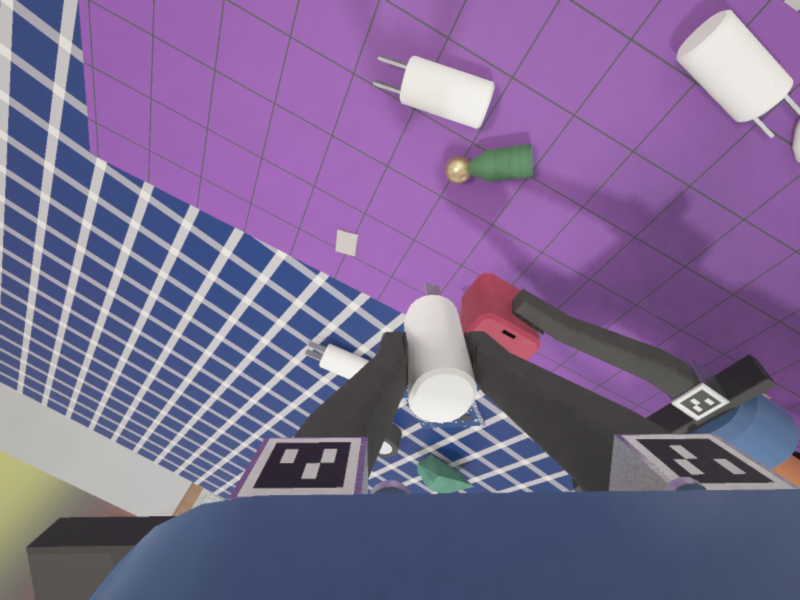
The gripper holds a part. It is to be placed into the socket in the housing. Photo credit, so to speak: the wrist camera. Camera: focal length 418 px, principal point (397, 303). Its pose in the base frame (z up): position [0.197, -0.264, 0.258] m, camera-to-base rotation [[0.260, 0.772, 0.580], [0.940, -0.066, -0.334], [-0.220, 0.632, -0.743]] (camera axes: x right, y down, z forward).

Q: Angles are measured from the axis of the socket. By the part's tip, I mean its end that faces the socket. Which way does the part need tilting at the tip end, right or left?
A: Right
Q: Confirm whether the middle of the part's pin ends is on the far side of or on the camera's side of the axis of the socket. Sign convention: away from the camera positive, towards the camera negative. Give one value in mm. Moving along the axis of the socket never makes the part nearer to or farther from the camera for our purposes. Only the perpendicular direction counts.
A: -26.5
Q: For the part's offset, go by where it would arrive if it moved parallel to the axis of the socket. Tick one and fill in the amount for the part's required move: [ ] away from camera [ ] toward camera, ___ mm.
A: Away from camera, 26.5 mm
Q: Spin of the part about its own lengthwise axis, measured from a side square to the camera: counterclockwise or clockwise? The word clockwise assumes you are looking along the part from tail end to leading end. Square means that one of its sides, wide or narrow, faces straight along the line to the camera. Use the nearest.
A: Clockwise
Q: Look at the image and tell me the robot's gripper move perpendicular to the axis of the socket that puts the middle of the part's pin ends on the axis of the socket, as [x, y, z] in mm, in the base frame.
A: [32.6, 28.6, 0.3]
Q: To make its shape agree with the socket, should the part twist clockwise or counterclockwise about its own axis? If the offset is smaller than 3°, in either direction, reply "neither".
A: Clockwise
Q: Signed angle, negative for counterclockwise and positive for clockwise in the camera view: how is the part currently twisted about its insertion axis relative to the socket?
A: -12°
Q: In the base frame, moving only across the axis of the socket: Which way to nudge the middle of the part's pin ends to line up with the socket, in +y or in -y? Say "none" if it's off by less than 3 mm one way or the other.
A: +y
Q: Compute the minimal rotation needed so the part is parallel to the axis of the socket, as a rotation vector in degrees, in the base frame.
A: [10, 0, 1]
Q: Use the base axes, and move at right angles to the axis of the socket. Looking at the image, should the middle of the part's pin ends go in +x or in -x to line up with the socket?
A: +x
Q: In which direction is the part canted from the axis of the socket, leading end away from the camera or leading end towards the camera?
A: Away
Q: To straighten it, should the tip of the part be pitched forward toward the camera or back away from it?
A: The tip should be pitched forward toward the camera.
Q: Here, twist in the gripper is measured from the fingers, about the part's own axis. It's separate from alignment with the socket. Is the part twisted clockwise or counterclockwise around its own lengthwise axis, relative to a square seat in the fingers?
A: Clockwise
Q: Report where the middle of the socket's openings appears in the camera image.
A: (500, 342)
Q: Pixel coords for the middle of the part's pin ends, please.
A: (427, 297)
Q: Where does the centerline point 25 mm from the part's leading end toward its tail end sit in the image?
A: (432, 329)
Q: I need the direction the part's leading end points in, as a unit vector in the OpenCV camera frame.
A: [-0.02, -0.52, 0.85]
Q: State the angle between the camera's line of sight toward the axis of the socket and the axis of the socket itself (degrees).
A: 39
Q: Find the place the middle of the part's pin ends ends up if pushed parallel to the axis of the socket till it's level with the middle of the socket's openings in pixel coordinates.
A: (428, 293)
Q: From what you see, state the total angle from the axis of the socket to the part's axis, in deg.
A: 10
